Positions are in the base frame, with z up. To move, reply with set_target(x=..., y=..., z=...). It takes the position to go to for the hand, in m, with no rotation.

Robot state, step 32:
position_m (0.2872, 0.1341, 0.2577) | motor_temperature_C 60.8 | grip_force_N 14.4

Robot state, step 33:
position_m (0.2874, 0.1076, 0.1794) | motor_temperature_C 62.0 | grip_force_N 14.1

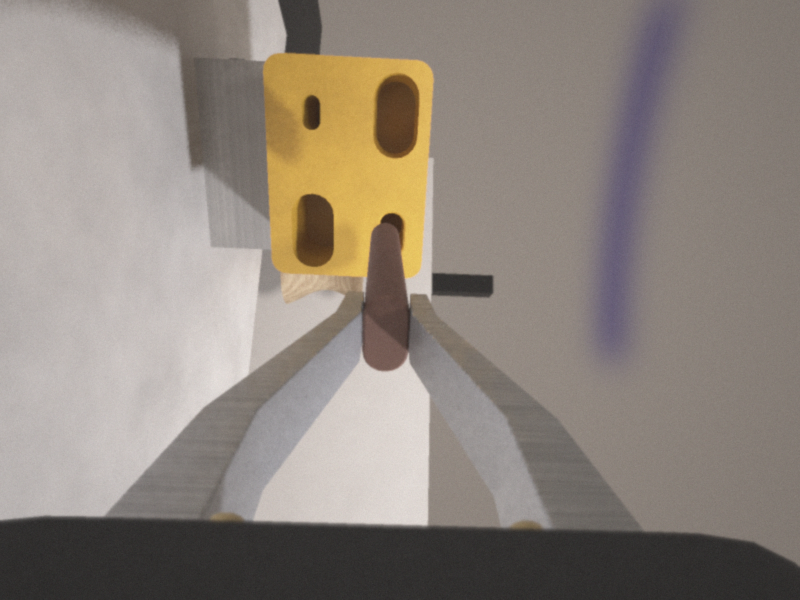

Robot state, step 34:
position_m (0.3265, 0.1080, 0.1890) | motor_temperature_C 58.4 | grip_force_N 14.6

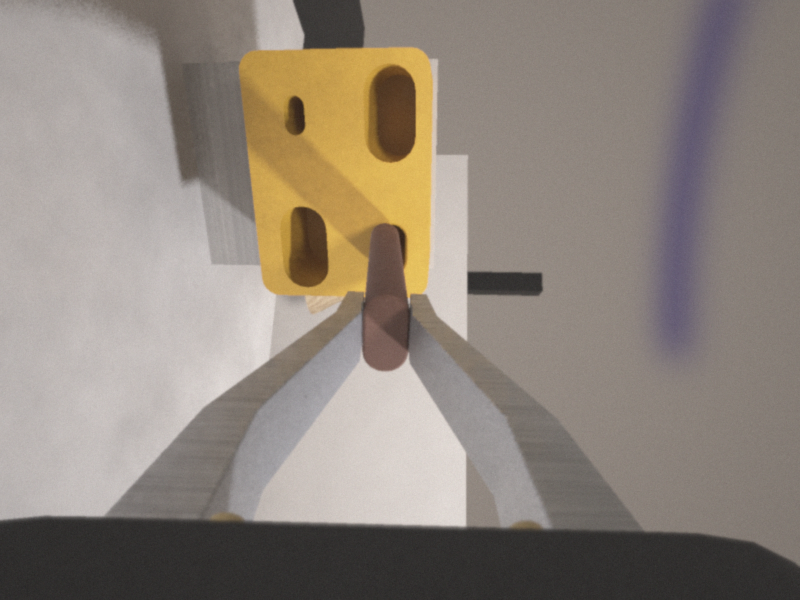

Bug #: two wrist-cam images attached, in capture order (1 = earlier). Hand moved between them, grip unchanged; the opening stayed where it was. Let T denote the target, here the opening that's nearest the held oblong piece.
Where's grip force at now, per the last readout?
14.6 N
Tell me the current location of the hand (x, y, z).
(0.3265, 0.1080, 0.1890)
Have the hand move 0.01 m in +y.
set_target(x=0.3265, y=0.1180, z=0.1890)
